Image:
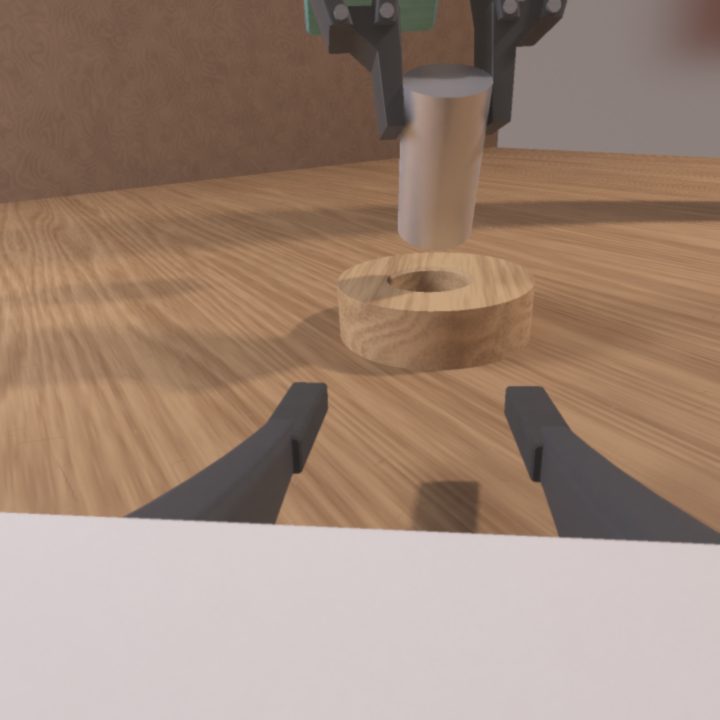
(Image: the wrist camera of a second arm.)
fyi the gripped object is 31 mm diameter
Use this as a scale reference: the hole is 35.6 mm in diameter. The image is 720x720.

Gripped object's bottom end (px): [434, 228]
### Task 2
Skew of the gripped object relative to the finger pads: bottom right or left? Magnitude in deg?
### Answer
Right, 1.2°
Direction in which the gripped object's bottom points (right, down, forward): [0.03, 0.68, 0.73]
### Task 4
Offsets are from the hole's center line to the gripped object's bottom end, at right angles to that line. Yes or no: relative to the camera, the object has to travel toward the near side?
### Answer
No
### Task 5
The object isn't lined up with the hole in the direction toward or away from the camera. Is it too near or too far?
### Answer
Too near
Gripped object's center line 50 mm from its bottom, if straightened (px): [435, 97]
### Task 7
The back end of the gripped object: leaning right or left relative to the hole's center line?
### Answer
Right
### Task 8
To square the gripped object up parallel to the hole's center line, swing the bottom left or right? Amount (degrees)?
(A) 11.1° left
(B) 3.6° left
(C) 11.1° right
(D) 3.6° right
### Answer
D
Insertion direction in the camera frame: [0.05, 0.90, 0.43]
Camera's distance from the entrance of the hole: 24.6 cm
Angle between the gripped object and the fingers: 35.8°
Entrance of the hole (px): [429, 278]
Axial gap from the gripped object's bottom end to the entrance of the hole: 23.2 mm
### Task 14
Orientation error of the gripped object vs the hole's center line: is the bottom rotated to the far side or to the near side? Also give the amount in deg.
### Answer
Far side, 21.5°
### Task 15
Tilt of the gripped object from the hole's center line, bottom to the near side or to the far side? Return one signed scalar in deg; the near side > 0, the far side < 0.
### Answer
-21.5
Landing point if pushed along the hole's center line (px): [433, 281]
